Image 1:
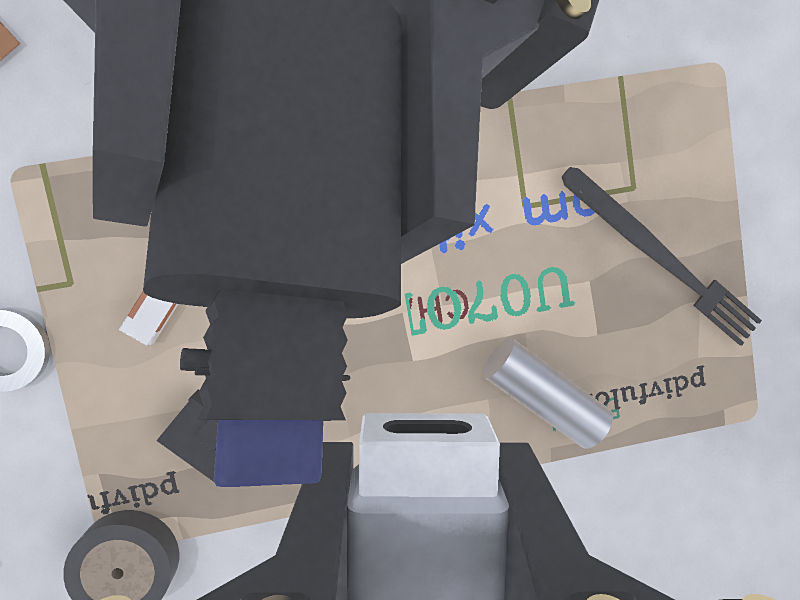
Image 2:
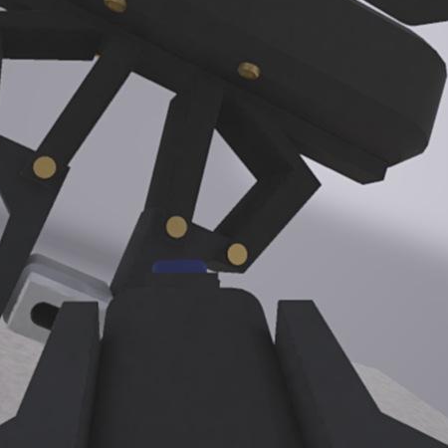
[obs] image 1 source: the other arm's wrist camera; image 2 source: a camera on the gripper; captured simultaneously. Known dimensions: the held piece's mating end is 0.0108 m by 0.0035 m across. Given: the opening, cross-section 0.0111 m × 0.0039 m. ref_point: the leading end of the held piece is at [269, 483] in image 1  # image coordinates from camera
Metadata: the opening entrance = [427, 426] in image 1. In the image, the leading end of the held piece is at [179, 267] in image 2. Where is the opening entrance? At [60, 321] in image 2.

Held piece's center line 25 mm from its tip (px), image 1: [281, 245]
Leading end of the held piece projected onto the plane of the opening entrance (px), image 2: [177, 266]
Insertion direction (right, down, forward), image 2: [-0.19, 0.03, 0.98]
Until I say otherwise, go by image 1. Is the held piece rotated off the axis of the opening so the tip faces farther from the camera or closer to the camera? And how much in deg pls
22.4 degrees closer
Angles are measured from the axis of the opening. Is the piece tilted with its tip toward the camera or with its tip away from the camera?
It's tilted 22.4° with its tip toward the camera.
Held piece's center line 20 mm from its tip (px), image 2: [184, 330]
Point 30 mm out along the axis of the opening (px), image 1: [432, 199]
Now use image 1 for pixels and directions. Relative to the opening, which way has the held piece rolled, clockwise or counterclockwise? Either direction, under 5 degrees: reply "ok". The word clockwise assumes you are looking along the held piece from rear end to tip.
Counterclockwise
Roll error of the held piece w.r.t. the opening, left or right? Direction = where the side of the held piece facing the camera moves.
Right
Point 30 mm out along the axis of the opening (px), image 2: [60, 379]
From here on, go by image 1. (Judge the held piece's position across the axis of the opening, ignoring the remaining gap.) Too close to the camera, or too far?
Too close.
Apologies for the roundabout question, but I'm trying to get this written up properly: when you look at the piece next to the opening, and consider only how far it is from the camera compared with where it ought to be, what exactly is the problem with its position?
It's too close to the camera
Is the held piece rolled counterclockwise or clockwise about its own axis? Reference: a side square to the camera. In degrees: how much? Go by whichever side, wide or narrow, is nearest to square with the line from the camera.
15.2 degrees counterclockwise
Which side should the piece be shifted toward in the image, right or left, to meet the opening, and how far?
Right, 18.1 mm
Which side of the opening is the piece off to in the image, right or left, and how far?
Left, 18.1 mm
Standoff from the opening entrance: 1.6 mm
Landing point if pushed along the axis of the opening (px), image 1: [269, 498]
